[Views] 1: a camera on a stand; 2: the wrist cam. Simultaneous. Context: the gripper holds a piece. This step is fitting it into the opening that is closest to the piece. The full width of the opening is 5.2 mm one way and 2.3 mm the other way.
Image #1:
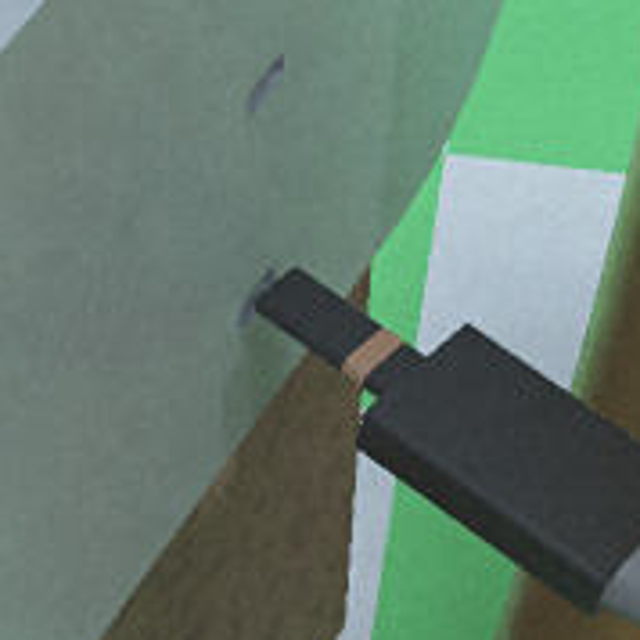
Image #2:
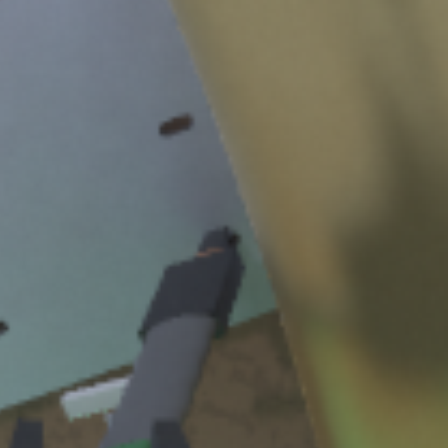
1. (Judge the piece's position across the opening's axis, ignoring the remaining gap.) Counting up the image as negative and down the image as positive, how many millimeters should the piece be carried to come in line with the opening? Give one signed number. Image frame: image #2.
+1.7 mm
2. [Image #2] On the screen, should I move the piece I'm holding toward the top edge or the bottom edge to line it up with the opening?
bottom
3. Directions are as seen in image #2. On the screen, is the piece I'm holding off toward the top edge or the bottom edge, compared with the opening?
top
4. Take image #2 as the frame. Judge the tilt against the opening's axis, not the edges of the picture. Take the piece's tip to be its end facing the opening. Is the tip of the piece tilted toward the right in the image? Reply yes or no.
yes
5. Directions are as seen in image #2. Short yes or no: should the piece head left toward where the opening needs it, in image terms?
No
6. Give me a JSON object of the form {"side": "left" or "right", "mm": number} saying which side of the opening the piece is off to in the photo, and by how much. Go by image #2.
{"side": "left", "mm": 0.9}
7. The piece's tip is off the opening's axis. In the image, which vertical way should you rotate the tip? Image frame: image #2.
Down
